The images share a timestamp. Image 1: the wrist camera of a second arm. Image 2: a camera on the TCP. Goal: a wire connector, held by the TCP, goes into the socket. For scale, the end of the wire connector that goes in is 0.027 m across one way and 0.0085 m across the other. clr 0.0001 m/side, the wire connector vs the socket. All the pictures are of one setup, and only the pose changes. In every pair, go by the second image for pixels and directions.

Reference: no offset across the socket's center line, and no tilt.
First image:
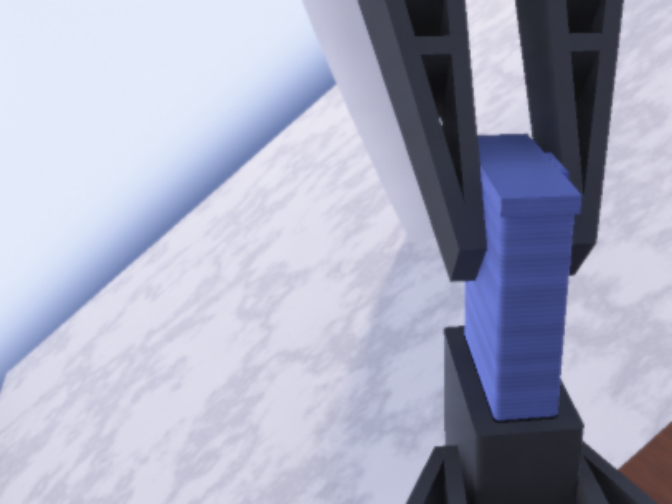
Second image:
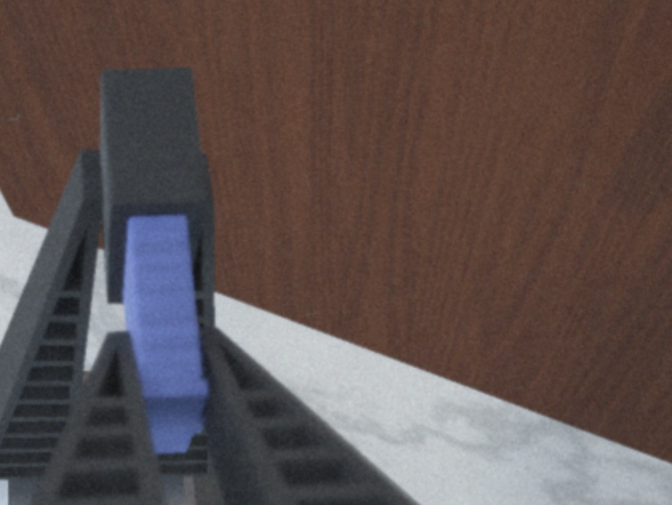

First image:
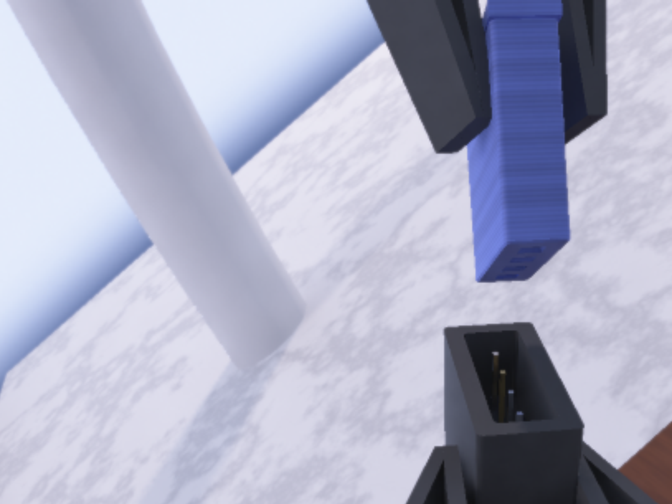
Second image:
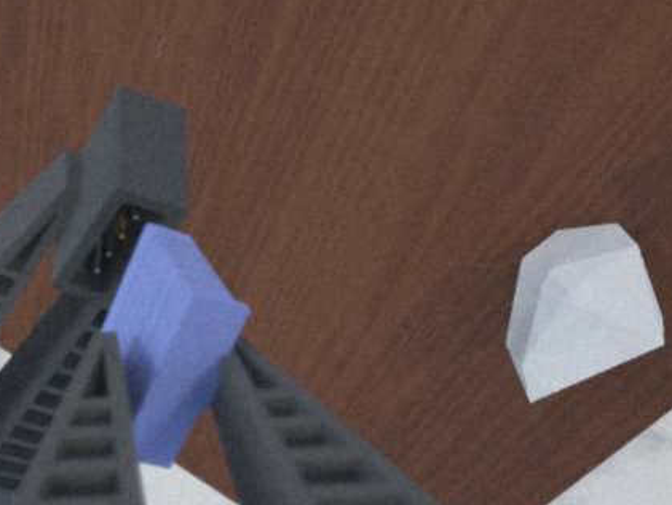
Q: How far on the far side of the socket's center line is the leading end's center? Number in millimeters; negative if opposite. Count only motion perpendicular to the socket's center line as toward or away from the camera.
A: -4.7
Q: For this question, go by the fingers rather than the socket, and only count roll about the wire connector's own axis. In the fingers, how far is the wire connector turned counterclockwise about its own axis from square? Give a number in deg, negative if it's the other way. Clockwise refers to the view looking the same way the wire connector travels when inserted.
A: -23
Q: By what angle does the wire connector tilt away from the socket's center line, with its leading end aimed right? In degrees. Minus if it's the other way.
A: -12
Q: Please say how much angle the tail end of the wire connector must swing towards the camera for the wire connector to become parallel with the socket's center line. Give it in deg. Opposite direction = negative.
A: -30

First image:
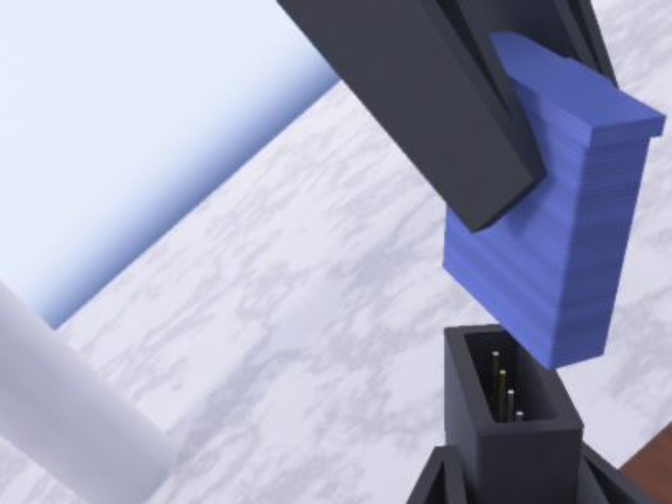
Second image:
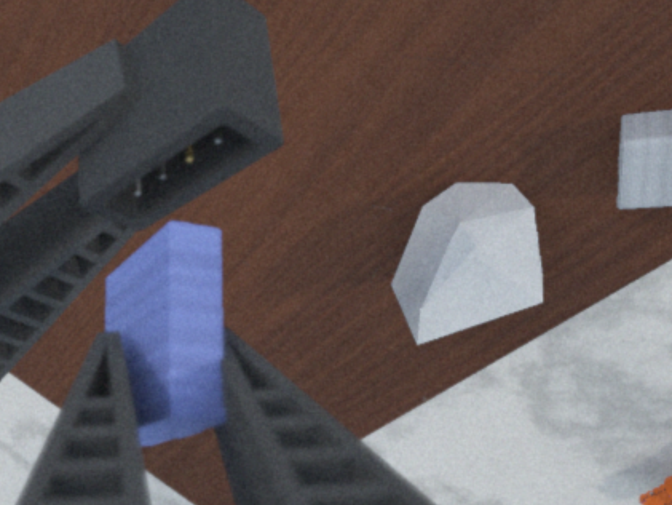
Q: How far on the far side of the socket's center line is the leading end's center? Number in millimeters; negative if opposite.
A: +3.5
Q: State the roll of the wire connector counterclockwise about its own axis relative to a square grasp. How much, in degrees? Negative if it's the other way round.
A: -19
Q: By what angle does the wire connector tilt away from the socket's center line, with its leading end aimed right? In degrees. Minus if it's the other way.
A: +4
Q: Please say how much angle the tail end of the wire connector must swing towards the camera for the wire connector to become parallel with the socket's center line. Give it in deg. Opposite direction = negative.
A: +7
